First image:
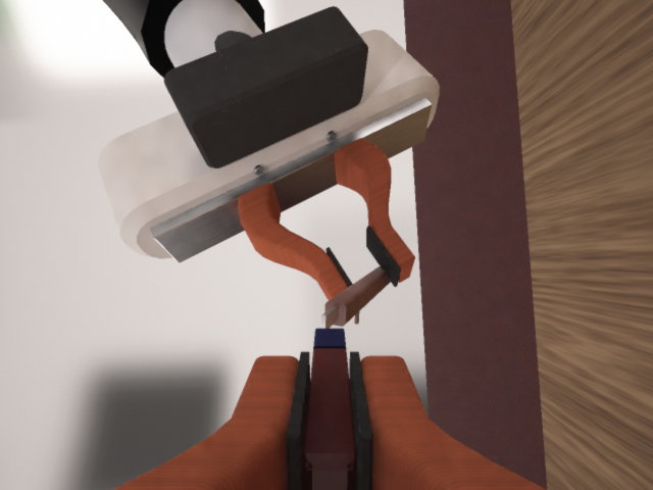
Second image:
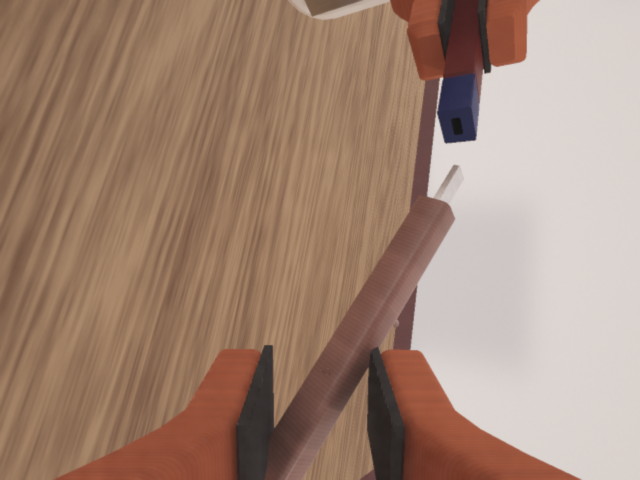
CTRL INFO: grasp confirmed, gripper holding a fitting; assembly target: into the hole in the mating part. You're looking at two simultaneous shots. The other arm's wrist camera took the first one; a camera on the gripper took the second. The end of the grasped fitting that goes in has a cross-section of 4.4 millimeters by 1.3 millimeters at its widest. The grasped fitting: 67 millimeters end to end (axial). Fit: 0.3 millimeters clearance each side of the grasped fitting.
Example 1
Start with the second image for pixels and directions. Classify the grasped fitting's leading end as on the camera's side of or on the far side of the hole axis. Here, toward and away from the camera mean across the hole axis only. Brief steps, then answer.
The second image: tip at (459, 171), hole at (457, 126)
The first image: tip at (323, 323), hole at (329, 348)
Let g be the gap along the axis, d the offset away from the second image's camera, and s the offset to the right in the second image
s ≈ 1.4 mm
In the second image it looks 8.3 mm out along the axis: 0.72 g + 0.7 d - 0.01 s = 8.3
In the first image it looks 6.4 mm out along the axis: 0.41 g - 0.89 d - 0.2 s = 6.4
Solving: g = 13.0 mm, d = -1.5 mm
=> camera's side
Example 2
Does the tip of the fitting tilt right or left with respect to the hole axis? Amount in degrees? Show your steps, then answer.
Tip at (459, 171)
50 mm back along its center line: (317, 405)
If it were straight, that would be at (424, 463)
The difference has a component of 119.7 px left
At about 6.68 px/mm, that's 119.7 / 6.68 = 17.9 mm
Its back end leans asin(17.9 / 50) = 21° that way, so its tip points right
=> 21° right
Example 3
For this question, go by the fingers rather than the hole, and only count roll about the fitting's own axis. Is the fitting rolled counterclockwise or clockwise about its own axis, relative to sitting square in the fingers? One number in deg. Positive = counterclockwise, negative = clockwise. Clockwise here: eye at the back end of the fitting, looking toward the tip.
34
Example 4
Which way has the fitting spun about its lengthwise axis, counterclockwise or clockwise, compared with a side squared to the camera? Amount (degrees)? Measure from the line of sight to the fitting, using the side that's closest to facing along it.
28° counterclockwise
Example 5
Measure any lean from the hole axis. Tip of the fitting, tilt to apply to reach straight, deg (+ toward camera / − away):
-7°
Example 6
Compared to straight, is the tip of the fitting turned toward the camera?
Yes
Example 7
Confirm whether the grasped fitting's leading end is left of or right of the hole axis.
right
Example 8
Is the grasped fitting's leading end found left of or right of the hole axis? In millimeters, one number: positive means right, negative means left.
1.4
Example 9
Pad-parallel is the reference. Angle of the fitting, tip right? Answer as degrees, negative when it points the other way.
33
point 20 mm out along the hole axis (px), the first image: (329, 318)
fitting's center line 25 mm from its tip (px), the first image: (353, 299)
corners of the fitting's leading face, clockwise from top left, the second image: (453, 164), (460, 165), (464, 179), (458, 177)
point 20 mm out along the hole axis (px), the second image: (447, 205)
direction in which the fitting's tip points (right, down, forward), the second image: [0.54, -0.82, 0.19]
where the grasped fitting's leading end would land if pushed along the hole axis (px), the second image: (464, 121)
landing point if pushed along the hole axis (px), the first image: (322, 344)
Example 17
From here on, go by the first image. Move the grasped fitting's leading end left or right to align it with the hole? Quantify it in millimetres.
1.7 mm right
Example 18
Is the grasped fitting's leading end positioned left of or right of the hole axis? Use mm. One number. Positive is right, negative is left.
-1.7
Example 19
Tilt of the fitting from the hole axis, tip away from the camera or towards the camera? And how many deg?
1° towards
